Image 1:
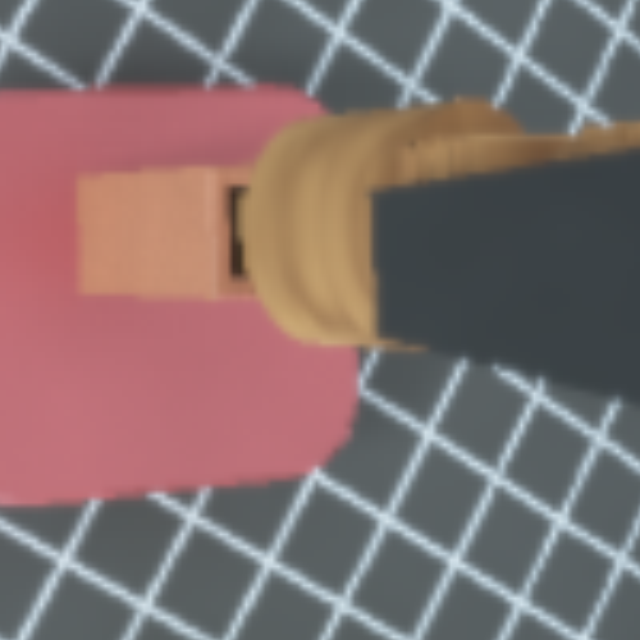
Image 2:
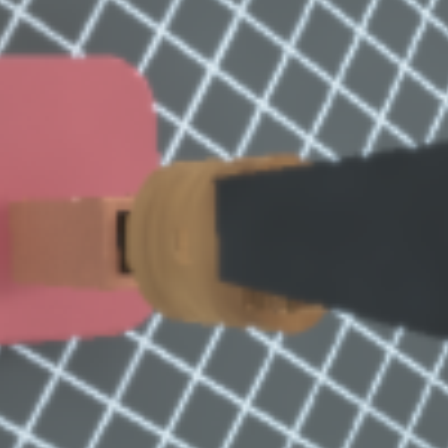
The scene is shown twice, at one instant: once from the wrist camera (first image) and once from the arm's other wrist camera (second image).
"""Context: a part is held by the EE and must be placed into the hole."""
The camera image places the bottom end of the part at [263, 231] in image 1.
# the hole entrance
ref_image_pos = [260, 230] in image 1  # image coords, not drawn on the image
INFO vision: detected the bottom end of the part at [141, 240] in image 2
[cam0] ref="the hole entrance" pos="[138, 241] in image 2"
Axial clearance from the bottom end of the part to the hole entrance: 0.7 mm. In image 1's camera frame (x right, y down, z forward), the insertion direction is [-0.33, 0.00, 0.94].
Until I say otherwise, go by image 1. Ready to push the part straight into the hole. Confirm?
Yes. It's lined up and straight, so guide it straight in.
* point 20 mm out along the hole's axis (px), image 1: [378, 228]
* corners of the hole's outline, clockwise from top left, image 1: [229, 187], [286, 185], [290, 272], [233, 276]
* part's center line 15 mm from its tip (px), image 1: [351, 229]
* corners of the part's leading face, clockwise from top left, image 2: [123, 214], [156, 212], [159, 266], [125, 269]
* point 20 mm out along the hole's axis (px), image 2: [222, 243]
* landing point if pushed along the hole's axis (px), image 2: [138, 240]
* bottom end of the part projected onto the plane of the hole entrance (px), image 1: [260, 231]
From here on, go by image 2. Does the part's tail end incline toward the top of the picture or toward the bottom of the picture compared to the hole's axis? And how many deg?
0°
